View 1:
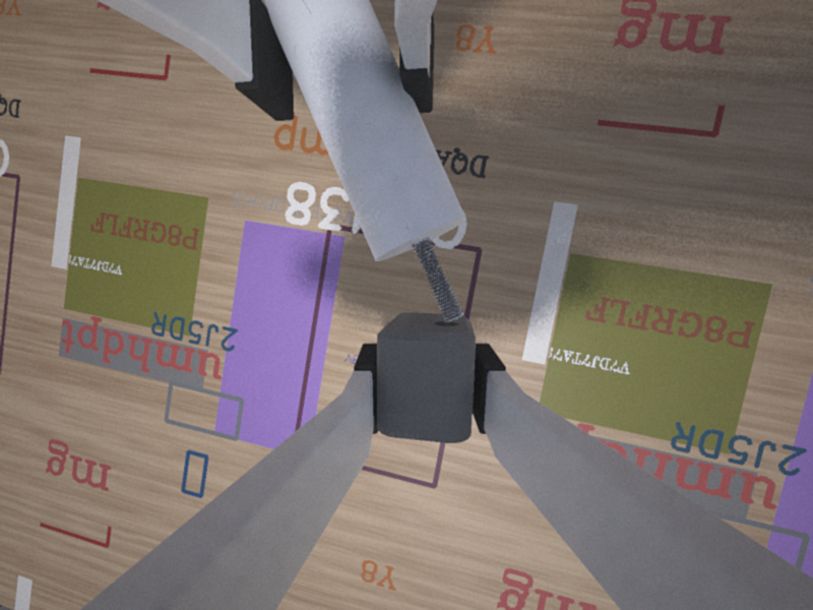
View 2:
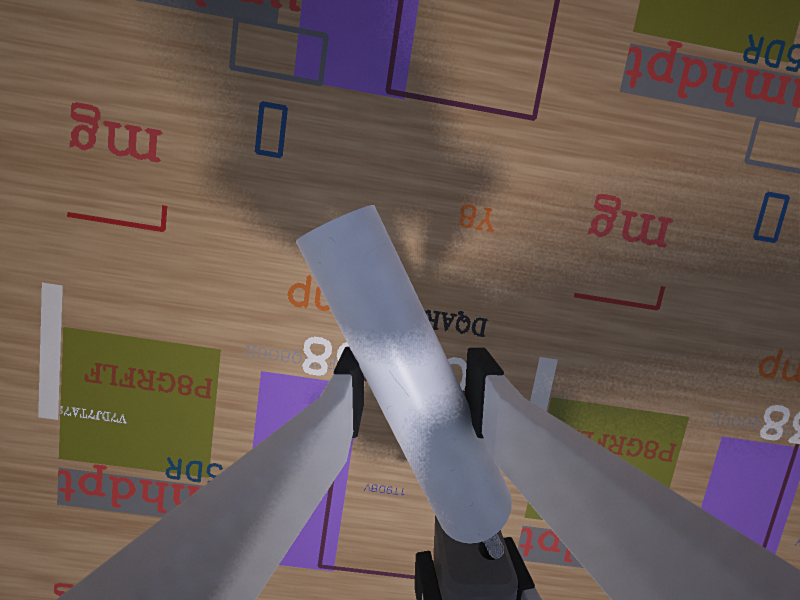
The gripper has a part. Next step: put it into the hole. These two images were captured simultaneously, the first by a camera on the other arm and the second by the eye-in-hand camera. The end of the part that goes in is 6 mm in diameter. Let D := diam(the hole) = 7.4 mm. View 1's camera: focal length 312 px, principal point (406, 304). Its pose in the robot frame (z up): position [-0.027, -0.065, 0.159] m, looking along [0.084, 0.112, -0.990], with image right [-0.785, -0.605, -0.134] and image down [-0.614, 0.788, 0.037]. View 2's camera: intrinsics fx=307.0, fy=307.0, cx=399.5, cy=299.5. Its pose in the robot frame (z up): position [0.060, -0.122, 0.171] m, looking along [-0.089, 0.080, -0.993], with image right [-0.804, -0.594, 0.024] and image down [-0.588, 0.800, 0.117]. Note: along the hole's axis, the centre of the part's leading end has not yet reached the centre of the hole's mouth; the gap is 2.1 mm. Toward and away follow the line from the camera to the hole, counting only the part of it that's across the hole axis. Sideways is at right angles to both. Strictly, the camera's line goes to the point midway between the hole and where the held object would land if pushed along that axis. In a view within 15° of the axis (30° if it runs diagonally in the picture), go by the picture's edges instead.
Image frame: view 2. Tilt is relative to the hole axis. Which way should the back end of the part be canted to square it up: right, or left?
It should be canted right.

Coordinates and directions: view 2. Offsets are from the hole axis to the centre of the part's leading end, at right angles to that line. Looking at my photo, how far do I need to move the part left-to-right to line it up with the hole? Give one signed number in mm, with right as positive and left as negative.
-3 mm

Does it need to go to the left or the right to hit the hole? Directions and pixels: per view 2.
left

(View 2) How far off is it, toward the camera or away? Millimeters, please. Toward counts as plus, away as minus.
+1 mm

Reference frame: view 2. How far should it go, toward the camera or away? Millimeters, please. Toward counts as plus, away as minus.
-1 mm

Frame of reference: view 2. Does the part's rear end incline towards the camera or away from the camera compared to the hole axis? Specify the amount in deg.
Towards, 11 degrees

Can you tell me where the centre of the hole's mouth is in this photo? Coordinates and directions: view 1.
(446, 323)

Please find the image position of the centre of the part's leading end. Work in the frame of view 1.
(454, 318)

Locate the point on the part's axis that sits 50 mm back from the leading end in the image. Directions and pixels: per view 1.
(380, 150)

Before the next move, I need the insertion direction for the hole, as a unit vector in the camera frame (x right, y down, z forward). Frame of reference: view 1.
[-0.02, 0.99, 0.13]

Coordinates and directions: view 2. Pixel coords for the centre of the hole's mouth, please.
(488, 549)

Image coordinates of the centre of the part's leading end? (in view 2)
(496, 550)

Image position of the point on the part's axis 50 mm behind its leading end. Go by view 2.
(444, 444)

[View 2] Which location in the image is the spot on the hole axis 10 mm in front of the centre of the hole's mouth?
(490, 528)

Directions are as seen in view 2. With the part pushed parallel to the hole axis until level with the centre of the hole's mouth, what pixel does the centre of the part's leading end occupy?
(496, 554)

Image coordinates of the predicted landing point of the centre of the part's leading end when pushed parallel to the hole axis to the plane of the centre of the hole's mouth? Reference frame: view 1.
(454, 325)
